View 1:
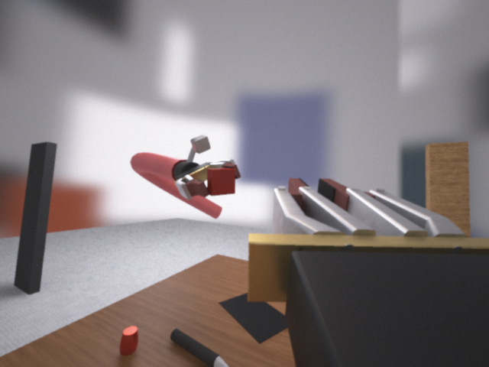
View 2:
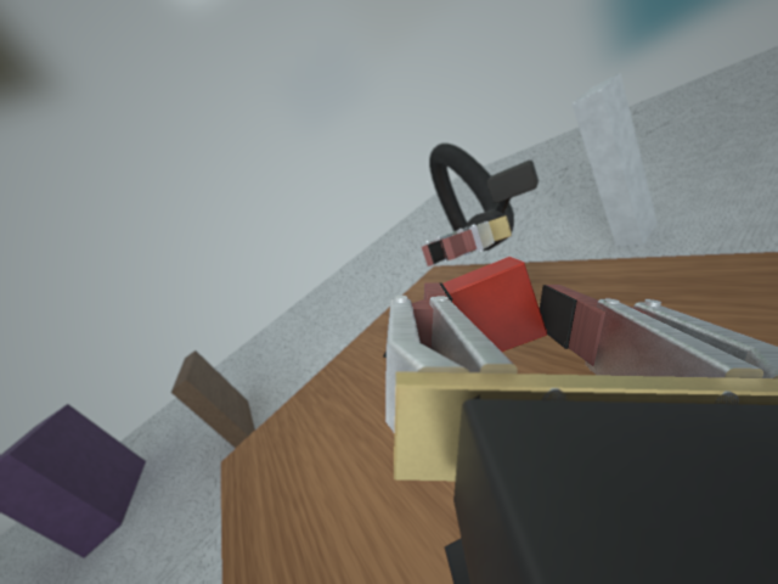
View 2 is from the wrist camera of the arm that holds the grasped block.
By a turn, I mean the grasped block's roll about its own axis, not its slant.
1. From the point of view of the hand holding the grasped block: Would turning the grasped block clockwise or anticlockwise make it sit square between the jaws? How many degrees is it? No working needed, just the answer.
24.1° clockwise
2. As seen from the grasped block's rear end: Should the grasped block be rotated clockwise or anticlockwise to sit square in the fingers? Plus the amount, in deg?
24.1° clockwise
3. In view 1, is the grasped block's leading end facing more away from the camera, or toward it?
Toward
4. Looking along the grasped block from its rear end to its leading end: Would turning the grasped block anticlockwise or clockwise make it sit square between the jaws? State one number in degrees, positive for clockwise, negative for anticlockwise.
24.1
